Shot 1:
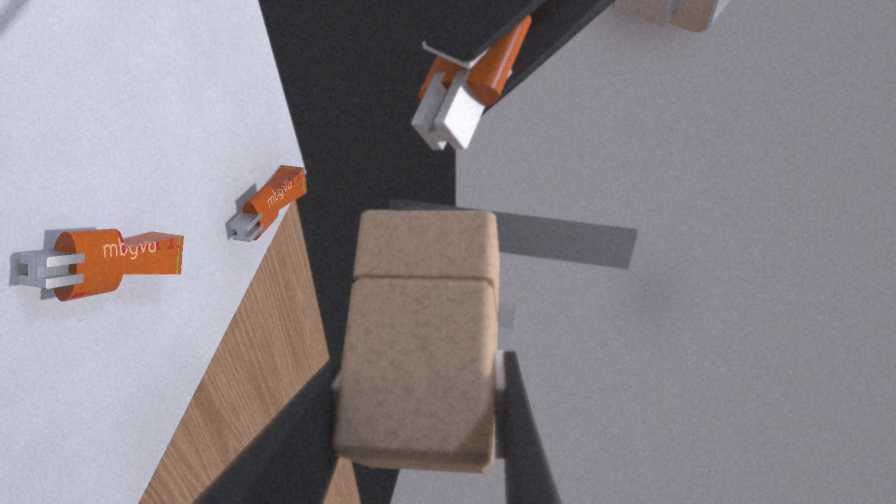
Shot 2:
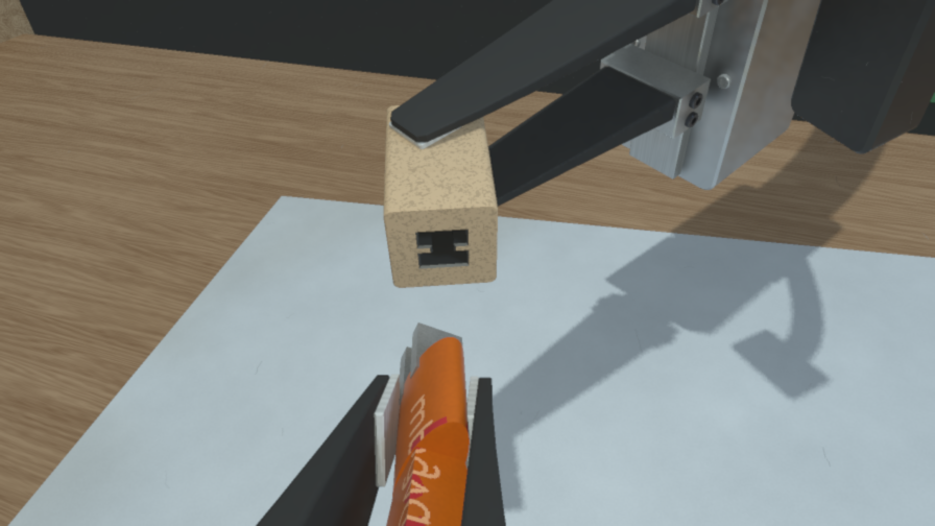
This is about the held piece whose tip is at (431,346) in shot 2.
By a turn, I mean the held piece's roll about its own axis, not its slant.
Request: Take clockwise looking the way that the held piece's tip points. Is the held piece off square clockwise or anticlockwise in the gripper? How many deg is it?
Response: 24° clockwise
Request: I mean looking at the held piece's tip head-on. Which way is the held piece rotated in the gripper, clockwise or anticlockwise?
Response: anticlockwise
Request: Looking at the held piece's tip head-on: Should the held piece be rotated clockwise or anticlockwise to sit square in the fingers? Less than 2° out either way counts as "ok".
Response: clockwise
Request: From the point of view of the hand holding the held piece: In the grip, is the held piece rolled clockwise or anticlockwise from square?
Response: clockwise
